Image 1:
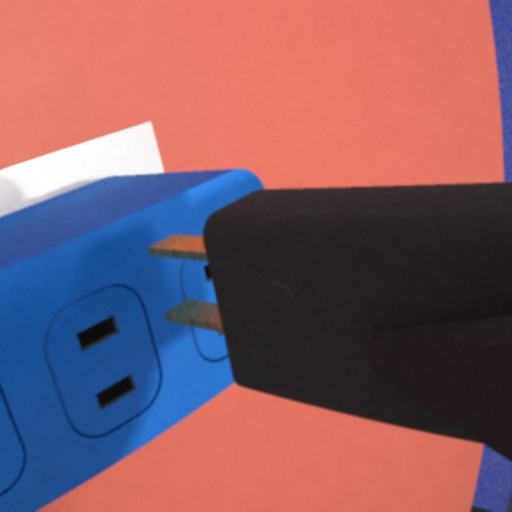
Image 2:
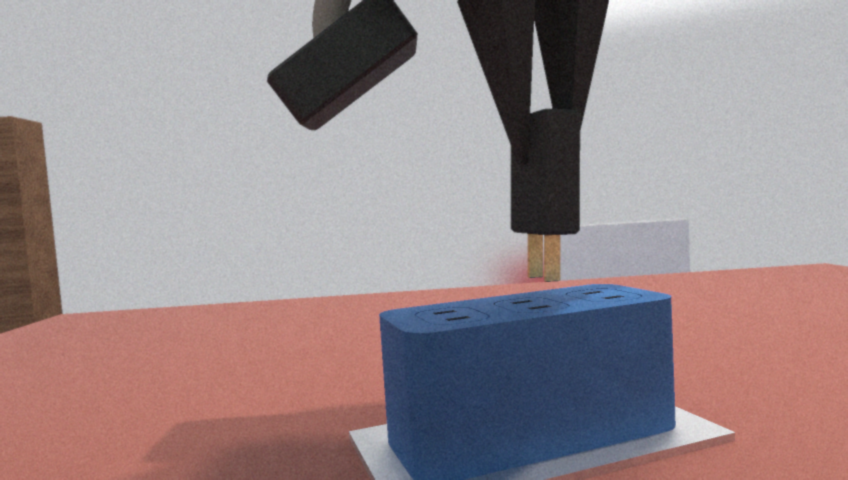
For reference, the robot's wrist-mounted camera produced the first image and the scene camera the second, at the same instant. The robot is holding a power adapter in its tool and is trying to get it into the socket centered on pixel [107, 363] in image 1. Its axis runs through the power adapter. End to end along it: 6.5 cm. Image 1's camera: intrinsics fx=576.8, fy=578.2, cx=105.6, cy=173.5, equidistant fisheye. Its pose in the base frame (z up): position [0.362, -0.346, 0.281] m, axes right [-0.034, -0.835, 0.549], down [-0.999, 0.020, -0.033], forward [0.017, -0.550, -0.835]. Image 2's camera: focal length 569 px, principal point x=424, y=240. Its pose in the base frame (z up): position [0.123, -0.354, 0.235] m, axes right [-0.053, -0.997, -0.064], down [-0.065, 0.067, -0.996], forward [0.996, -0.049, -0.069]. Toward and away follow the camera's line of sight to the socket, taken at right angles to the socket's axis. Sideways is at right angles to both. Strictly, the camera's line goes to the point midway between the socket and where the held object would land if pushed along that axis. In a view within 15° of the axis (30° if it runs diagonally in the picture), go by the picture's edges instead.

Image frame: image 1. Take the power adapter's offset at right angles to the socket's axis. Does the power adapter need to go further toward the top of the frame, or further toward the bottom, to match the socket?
Further toward the bottom

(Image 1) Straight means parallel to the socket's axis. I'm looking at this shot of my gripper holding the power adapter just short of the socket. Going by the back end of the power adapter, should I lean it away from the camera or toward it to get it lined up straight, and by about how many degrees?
Toward the camera, 3°

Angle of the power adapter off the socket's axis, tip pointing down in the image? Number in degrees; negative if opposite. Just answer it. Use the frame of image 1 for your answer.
1

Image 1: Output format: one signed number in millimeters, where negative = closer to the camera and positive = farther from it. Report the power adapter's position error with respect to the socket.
2.6

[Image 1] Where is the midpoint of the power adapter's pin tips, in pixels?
x=168, y=277

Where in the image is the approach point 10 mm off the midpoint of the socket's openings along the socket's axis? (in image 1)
x=140, y=376

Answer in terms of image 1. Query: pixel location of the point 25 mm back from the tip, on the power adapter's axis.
x=281, y=292

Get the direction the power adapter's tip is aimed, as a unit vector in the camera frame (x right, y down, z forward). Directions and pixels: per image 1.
[-0.59, 0.04, 0.80]

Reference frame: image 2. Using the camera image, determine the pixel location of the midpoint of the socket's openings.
x=530, y=304

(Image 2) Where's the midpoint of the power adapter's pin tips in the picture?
x=543, y=279

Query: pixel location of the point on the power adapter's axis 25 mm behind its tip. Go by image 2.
x=543, y=216

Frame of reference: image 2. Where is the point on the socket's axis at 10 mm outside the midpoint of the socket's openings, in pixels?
x=529, y=277

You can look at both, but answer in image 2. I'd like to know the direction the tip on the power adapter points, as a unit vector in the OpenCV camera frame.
[0.01, 1.00, 0.06]

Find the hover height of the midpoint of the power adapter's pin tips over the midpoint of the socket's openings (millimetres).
6.5

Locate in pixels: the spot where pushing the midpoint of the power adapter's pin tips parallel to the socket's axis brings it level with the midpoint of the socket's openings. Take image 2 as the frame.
x=544, y=295

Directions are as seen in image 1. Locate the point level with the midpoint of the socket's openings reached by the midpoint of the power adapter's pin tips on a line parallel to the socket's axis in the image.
x=146, y=273

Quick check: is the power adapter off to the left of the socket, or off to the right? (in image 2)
It's off to the right.
